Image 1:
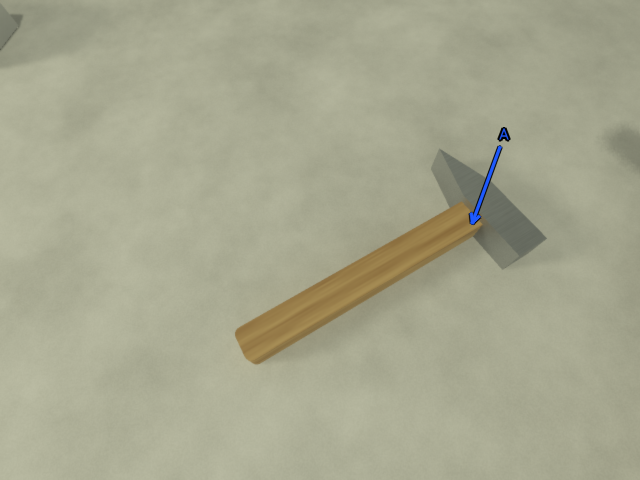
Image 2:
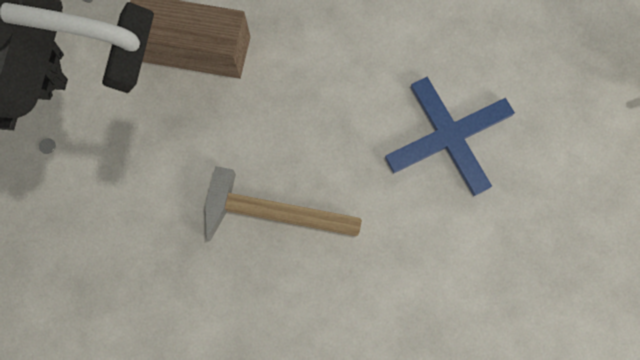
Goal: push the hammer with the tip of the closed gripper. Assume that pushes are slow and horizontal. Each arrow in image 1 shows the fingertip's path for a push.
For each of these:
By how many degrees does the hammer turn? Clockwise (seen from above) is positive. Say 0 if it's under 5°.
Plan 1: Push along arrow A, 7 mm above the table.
0
